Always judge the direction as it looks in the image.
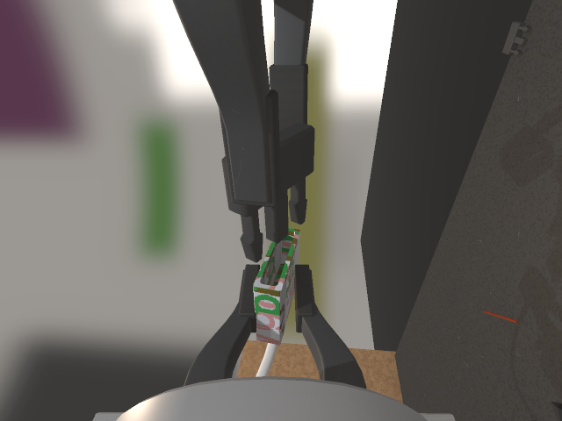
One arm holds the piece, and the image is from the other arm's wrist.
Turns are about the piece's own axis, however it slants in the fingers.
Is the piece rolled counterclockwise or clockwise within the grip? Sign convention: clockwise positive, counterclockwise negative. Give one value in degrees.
+24
